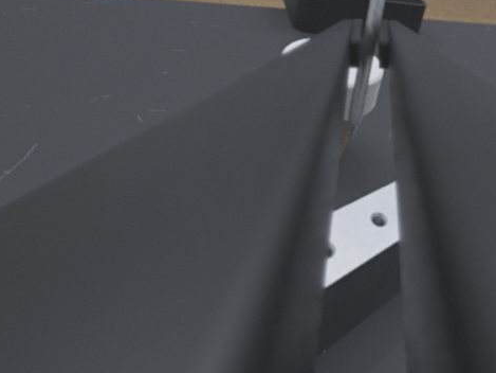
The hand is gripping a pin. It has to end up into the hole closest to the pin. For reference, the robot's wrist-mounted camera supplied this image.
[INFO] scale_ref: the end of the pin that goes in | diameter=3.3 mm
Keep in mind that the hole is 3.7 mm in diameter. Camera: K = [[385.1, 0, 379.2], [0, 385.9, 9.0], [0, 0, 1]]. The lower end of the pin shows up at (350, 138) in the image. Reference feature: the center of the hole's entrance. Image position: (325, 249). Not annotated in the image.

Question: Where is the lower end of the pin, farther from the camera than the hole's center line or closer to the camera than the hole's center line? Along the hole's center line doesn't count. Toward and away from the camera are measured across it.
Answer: Farther
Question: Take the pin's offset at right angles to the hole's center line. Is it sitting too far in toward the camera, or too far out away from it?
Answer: Too far out away from it
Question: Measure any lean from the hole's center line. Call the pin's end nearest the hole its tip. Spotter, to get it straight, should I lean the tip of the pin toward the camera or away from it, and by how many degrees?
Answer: Away from the camera, 20°
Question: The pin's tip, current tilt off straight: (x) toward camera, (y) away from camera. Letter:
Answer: x
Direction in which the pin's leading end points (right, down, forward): [-0.19, 0.98, -0.06]
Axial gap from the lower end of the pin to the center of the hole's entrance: 3.24 cm
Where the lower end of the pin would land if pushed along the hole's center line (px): (325, 245)
